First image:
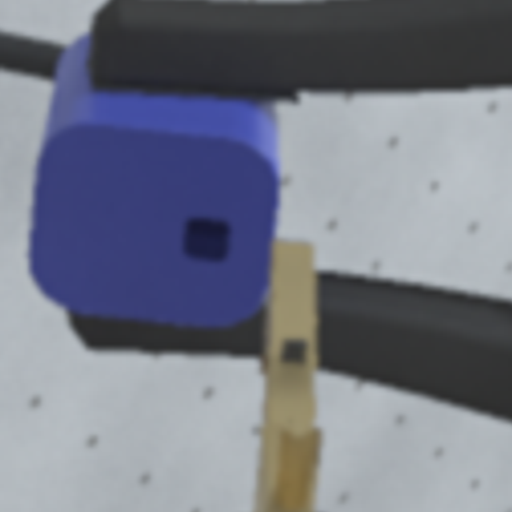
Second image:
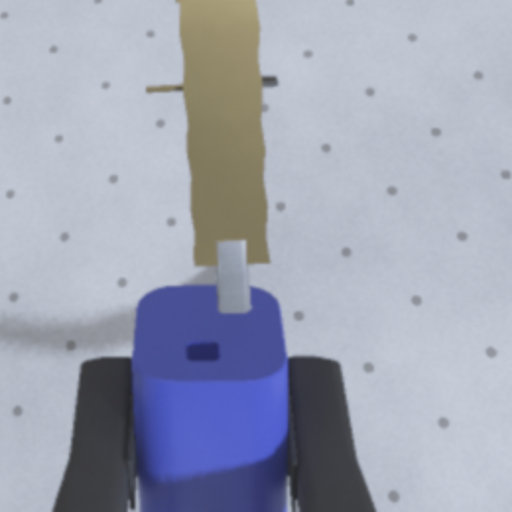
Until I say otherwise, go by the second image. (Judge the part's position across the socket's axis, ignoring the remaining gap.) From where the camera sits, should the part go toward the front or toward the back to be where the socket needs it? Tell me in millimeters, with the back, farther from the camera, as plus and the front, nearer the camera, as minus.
+7.0 mm
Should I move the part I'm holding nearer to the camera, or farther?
I should move it farther.
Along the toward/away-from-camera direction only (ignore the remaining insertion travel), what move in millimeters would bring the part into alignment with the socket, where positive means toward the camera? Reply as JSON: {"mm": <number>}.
{"mm": -7.0}
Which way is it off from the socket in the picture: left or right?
Right
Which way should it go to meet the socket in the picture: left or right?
Left
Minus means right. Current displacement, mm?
-3.8 mm
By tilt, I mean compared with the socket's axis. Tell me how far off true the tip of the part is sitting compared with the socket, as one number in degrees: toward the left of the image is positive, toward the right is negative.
-2°
